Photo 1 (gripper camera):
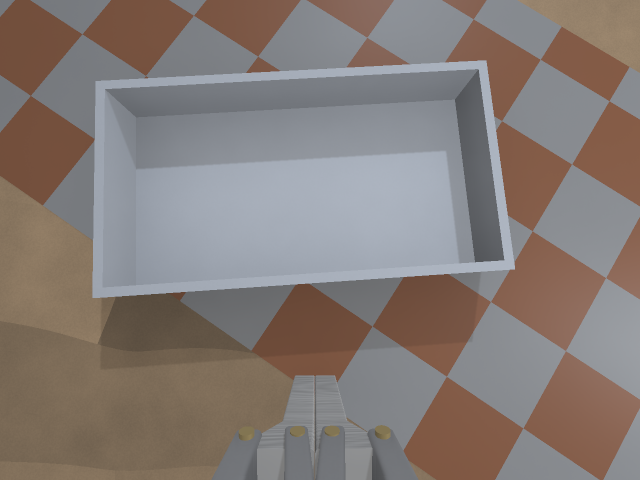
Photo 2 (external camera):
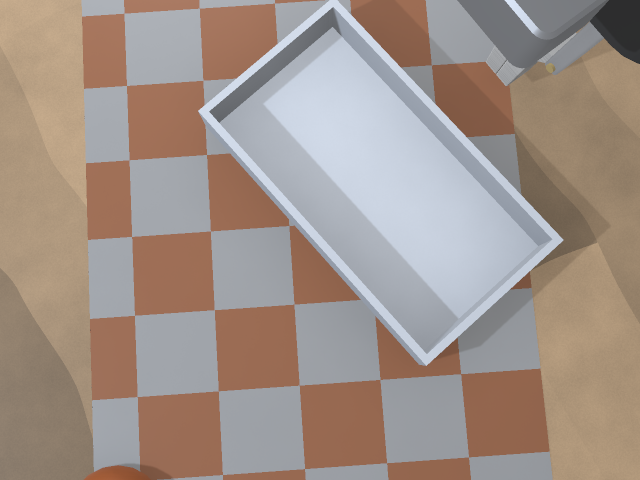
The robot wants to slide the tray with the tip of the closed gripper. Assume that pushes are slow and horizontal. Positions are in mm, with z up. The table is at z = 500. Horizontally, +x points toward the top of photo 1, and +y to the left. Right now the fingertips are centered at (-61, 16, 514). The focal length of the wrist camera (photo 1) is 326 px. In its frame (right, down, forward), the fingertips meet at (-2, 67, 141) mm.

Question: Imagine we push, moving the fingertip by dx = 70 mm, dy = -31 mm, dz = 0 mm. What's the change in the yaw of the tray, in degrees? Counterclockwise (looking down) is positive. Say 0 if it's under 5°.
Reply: 17
